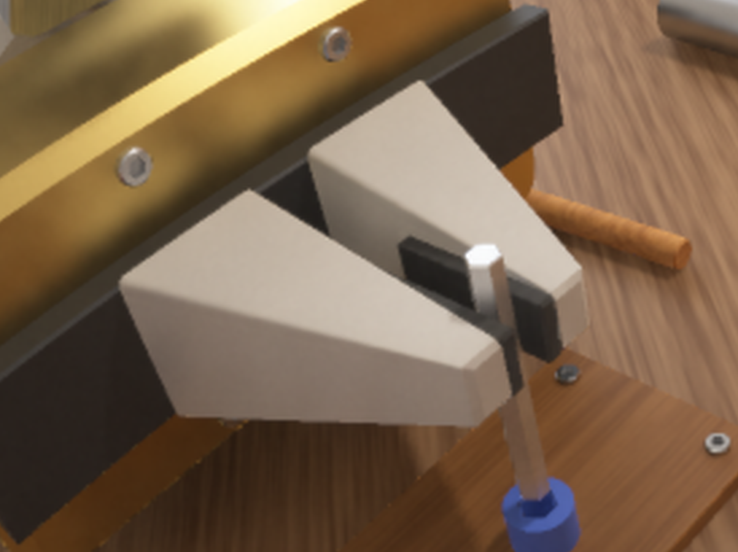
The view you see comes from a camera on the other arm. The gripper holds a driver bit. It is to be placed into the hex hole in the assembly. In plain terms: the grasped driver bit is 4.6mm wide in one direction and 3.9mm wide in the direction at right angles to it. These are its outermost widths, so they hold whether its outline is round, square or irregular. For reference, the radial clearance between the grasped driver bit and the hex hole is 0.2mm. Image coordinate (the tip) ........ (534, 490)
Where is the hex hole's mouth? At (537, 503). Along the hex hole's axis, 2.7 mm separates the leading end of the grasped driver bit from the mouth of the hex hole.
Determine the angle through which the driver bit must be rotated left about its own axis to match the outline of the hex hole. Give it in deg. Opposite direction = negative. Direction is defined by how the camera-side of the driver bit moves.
0
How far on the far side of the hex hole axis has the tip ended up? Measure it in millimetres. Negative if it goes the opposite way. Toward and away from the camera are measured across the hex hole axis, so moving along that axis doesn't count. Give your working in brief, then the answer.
Tip at (534, 490), hex hole at (537, 503)
Gap along the axis ≈ 2.7 mm
Pushed straight in, it lands at (537, 503)
Its miss has a component of 0.6 px away from the camera
Scale that way ≈ 5.47 px/mm
Offset = 0.6 / 5.47 = 0.1 mm
Answer: 0.1
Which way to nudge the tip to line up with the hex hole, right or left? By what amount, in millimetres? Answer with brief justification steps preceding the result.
Tip at (534, 490), hex hole at (537, 503)
Gap along the axis ≈ 2.7 mm
Pushed straight in, it lands at (537, 503)
Its miss has a component of 0.7 px left
Scale that way ≈ 7.39 px/mm
Offset = 0.7 / 7.39 = 0.1 mm
Answer: Right, 0.1 mm
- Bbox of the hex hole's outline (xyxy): [520, 491, 555, 516]
